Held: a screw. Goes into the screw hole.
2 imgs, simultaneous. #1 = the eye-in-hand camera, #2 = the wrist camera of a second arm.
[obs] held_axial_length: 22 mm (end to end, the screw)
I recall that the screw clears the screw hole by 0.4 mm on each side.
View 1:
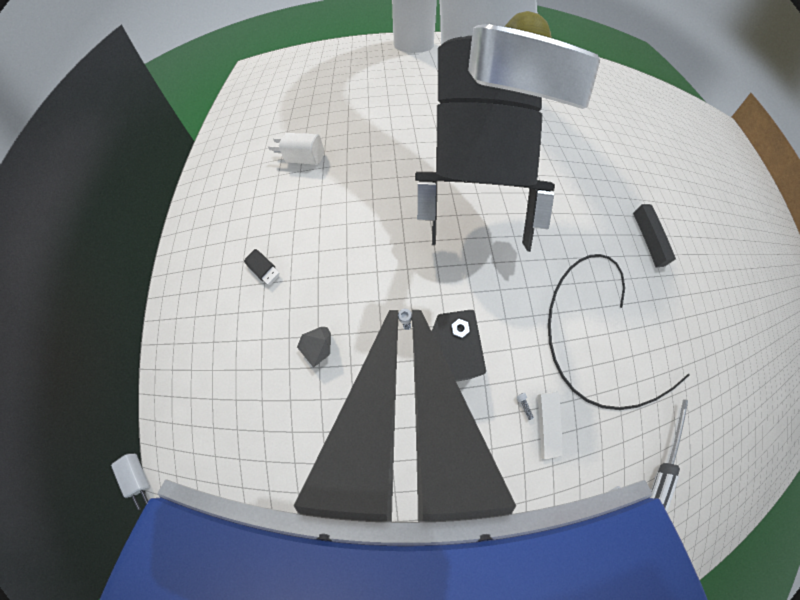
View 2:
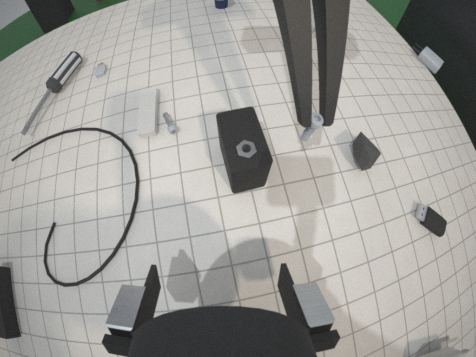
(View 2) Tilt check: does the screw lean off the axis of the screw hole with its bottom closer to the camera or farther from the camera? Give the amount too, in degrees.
Farther, 1.2°

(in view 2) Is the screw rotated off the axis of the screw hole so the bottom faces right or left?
Left

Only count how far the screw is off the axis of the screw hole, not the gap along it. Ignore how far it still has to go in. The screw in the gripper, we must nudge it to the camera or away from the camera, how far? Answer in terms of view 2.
To the camera, 14.5 mm.

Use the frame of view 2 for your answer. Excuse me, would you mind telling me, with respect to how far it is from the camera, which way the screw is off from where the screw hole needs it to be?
Too far from the camera
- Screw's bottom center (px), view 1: [407, 326]
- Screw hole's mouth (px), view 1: [460, 328]
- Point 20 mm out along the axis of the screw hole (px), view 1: [466, 319]
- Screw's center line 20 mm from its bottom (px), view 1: [405, 316]
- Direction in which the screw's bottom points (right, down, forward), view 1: [0.08, 0.37, 0.93]
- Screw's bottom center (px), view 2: [304, 138]
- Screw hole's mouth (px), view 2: [246, 148]
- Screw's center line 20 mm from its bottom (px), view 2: [316, 120]
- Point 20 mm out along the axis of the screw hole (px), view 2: [247, 129]
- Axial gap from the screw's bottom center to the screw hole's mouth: 6.2 mm
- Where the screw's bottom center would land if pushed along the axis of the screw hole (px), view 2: [301, 143]
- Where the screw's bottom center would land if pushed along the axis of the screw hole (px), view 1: [407, 328]
